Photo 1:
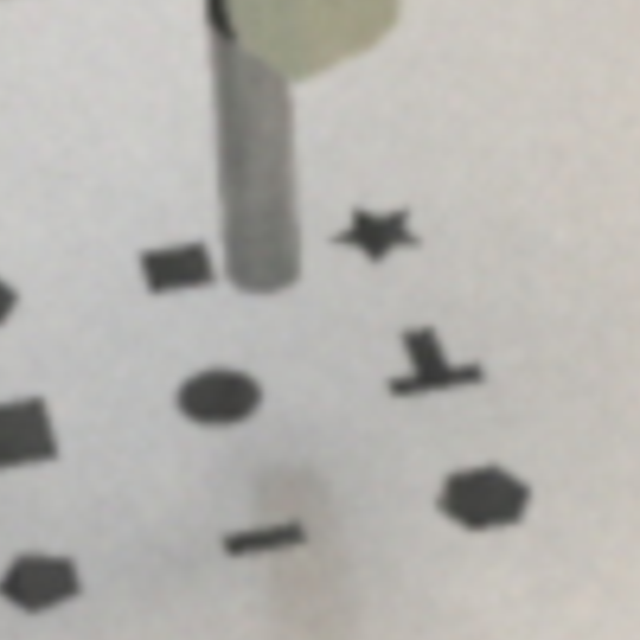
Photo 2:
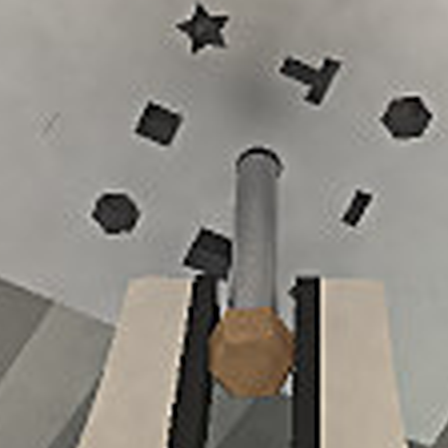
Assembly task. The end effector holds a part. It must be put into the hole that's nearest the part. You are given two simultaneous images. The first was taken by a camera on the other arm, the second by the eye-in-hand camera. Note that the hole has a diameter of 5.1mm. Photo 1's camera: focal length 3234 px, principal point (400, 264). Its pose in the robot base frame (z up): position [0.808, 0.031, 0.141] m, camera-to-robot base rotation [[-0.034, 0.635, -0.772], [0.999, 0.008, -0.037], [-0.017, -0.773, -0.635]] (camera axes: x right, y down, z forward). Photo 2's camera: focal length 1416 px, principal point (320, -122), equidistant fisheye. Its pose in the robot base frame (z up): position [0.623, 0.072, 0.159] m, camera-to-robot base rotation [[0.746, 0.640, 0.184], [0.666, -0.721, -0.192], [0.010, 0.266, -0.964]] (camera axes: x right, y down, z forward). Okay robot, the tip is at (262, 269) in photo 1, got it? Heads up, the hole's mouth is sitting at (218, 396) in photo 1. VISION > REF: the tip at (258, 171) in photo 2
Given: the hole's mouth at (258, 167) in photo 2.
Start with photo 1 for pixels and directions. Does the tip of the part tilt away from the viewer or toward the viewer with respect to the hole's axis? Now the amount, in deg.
Away, 1 degree
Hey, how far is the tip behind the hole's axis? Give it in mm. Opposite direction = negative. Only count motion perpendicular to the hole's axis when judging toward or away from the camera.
+1.9
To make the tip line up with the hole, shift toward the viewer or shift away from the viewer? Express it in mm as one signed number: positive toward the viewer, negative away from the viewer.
+1.9
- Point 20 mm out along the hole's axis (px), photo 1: (199, 122)
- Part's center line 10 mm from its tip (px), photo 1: (254, 132)
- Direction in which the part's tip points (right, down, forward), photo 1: [0.02, 0.76, 0.65]
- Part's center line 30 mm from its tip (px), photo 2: (252, 331)
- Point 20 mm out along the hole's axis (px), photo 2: (253, 258)
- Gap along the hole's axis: 7.8 mm
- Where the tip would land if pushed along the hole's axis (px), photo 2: (260, 139)
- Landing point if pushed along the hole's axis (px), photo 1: (268, 372)
